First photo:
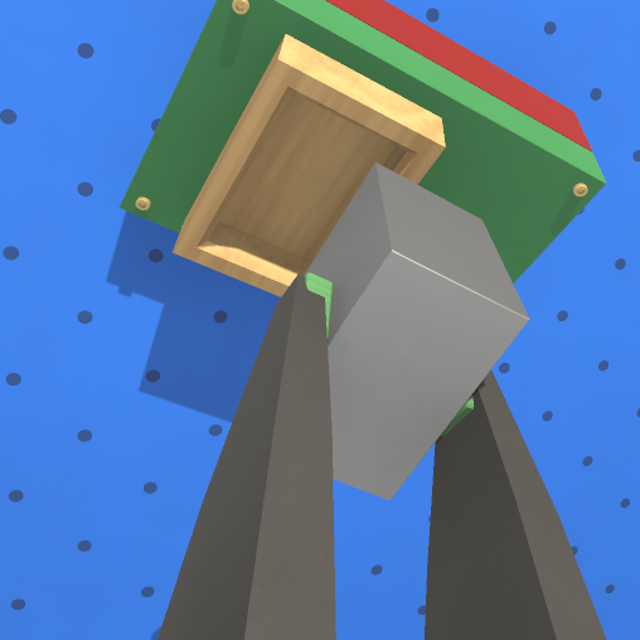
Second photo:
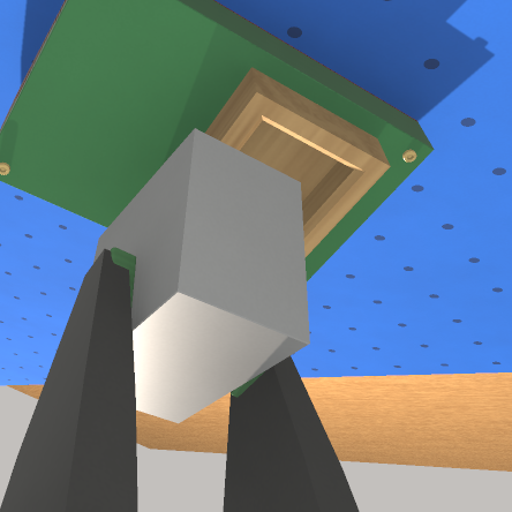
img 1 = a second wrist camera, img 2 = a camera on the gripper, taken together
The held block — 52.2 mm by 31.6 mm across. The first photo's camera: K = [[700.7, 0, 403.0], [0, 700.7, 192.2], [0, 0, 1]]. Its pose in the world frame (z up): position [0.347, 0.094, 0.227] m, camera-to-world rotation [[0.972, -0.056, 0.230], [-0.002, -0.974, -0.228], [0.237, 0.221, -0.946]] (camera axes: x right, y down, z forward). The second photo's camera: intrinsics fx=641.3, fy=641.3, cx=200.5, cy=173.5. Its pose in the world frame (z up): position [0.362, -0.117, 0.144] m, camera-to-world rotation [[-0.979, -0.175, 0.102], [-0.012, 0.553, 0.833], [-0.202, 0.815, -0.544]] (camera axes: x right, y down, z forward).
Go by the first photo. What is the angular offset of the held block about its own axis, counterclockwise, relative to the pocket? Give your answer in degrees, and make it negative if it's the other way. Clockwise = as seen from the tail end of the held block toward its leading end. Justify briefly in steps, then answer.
Across its leading end, its midline runs from (321, 246) to (426, 297)
Matched to the pocket, that would run from (321, 247) to (427, 296)
So it's rolled about 1° clockwise
So: -1

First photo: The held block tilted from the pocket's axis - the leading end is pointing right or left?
left

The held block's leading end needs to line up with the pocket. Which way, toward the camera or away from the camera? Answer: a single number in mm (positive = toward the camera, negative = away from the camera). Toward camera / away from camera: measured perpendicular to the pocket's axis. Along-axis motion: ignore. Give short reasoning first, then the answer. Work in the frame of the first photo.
The first photo: leading end at (375, 272), pocket at (302, 202)
The second photo: leading end at (193, 211), pocket at (257, 213)
Let g be the gap along the axis, d the offset away from the first photo's camera, and s the offset to the right in the first photo
s ≈ 20.6 mm
In the first photo it looks 14.7 mm out along the axis: 0.59 g + 0.8 d - 0.08 s = 14.7
In the second photo it looks -3.0 mm out along the axis: 0.63 g - 0.75 d - 0.22 s = -3.0
Solving: g = 14.2 mm, d = 9.9 mm
So: 9.9

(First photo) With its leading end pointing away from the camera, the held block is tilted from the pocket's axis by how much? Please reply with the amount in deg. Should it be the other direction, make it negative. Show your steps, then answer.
If it were straight, the held block would be seen about 41° from end-on
It's seen about 30° from end-on
Its tail end leans 41 - 30 = 11° toward the camera, so its leading end points away from the camera
So: 11

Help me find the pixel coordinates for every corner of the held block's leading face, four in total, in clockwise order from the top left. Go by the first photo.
(375, 161), (482, 219), (376, 369), (272, 324)

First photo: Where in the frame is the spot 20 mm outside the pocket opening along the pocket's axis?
(294, 250)

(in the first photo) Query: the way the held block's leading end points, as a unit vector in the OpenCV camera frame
[-0.10, -0.39, 0.91]

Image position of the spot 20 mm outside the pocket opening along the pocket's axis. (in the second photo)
(264, 258)

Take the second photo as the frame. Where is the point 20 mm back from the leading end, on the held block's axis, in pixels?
(187, 272)

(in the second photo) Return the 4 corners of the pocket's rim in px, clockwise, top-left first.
(263, 123), (355, 173), (252, 287), (166, 250)

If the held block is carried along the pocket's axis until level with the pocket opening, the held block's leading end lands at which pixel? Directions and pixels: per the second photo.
(192, 180)

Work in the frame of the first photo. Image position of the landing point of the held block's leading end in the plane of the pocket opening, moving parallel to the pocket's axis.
(376, 238)
